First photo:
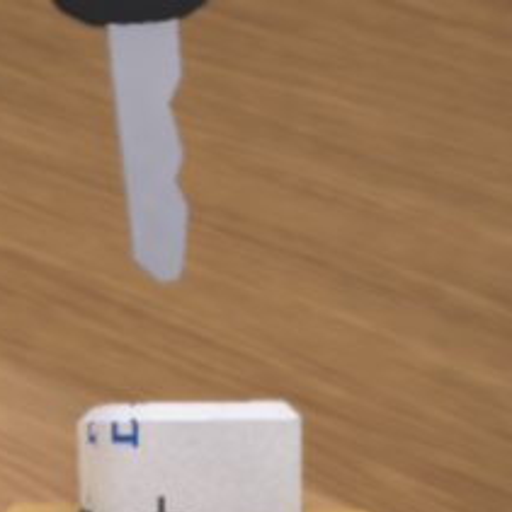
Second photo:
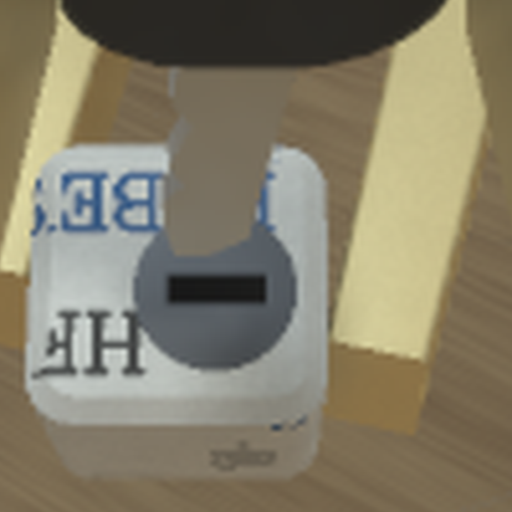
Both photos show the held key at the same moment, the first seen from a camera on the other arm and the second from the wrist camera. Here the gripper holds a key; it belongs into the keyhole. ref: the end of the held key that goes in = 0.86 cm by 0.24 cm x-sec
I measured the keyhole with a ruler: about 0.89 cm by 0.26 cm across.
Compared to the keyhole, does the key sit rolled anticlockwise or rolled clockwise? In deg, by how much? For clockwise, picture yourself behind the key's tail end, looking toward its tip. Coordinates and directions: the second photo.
3.2° anticlockwise
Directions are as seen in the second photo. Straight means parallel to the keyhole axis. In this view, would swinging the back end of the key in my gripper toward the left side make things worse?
No
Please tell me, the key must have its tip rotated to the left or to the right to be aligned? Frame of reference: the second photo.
To the right.
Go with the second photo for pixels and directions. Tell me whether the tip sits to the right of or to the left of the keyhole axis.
left
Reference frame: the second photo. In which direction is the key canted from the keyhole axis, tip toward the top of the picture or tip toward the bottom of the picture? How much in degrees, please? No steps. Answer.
11.9° down
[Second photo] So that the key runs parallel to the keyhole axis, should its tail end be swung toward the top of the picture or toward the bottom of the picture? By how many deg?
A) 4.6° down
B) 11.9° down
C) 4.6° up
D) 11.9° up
B
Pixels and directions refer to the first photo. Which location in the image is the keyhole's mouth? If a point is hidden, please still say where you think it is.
(157, 406)
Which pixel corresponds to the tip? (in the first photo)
(167, 279)
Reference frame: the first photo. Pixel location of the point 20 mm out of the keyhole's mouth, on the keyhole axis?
(154, 253)
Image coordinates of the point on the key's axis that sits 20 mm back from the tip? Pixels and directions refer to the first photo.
(150, 116)
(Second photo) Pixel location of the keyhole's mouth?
(215, 289)
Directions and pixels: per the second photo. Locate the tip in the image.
(190, 242)
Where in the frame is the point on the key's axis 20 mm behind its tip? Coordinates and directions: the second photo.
(219, 121)
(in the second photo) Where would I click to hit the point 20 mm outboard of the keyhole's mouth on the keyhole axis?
(210, 229)
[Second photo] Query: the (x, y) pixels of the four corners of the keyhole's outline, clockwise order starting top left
(165, 274), (265, 274), (265, 303), (165, 303)
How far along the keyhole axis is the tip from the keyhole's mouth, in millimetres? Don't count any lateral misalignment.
16.7 mm
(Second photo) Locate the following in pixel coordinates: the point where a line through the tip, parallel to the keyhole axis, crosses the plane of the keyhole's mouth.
(196, 291)
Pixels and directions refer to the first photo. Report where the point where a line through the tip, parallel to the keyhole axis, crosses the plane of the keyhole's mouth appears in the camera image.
(169, 406)
